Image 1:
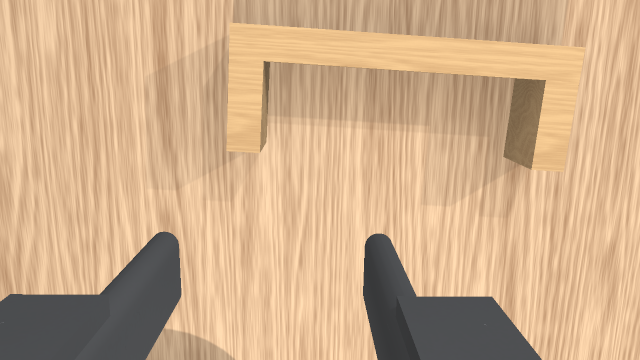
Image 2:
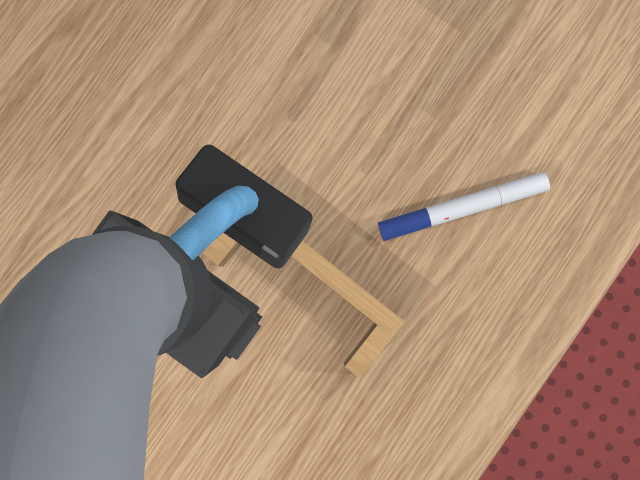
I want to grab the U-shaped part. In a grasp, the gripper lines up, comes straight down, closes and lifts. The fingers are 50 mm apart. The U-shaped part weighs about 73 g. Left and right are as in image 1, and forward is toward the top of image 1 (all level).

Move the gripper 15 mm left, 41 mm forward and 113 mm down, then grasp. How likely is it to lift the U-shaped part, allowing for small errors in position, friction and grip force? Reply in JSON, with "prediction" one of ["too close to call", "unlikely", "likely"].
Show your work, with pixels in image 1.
Open fingertips: [204, 94] and [310, 95]
Their height above the table: 16 mm
Way in: clear.
The fingers overlap it by 18 mm from their tips.
Width at the pads: 15 mm
Once gripped, the pads press on it head-on.
Weight: about 73 g
Center of mass: [398, 74], 72 mm horizontally from the middle of where it's gripped
The pads can hold that.
Answer: {"prediction": "likely"}
